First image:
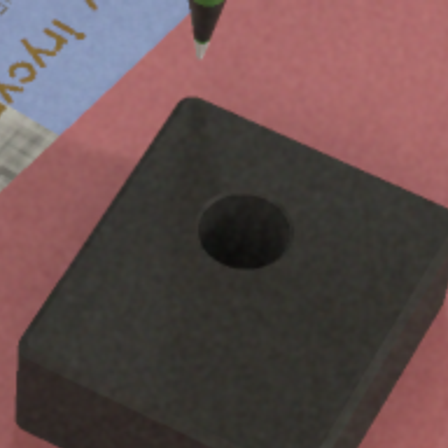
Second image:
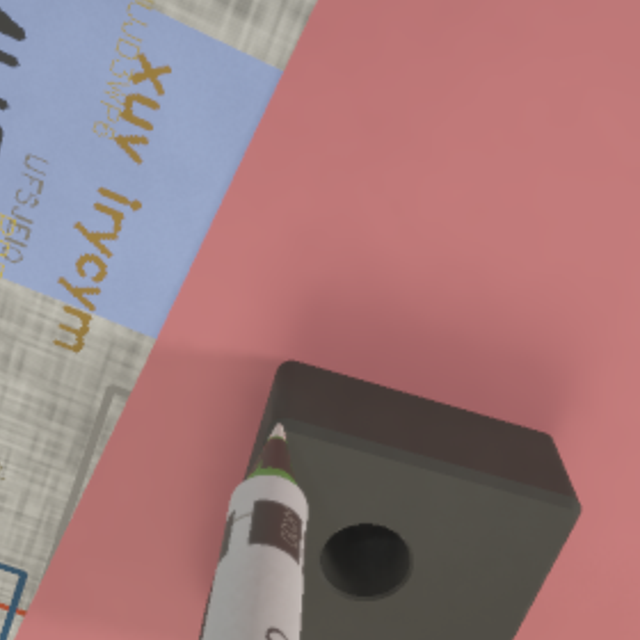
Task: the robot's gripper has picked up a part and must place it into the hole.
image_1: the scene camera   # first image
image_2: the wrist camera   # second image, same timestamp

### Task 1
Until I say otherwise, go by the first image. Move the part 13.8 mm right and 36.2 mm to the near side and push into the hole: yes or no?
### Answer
Yes. It's already straight, so go ahead.
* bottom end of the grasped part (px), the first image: (199, 57)
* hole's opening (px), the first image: (244, 229)
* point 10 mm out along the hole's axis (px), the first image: (248, 200)
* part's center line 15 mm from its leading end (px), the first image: (205, 11)
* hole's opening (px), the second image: (365, 563)
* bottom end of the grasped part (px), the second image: (279, 426)
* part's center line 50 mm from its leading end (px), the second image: (256, 604)
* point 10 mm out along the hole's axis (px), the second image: (366, 593)
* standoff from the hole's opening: 7.4 mm
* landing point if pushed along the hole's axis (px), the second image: (281, 408)
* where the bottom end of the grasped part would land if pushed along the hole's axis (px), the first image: (196, 80)
